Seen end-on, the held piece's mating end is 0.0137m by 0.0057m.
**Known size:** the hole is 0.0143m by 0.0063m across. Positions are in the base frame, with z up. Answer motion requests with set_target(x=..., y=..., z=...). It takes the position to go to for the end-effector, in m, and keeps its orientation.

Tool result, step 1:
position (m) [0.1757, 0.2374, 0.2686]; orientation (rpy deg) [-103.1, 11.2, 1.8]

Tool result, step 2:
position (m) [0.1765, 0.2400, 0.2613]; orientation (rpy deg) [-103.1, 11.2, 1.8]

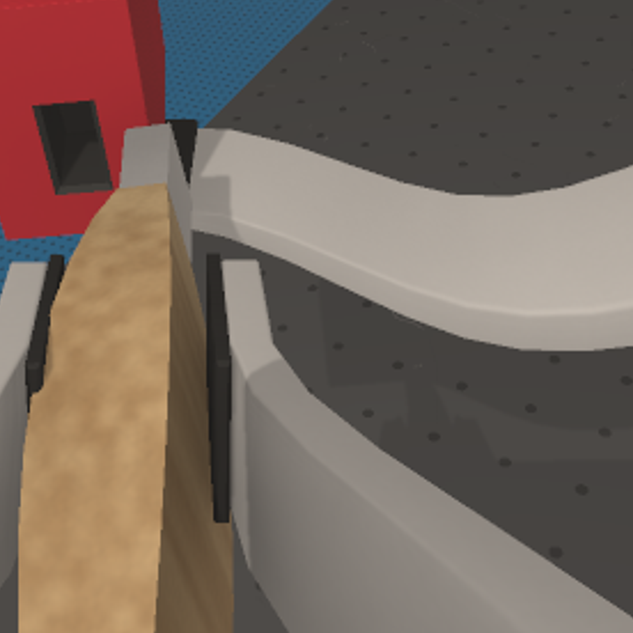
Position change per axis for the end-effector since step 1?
[0.0008, 0.0026, -0.0073]

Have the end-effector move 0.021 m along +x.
set_target(x=0.1975, y=0.2400, z=0.2613)
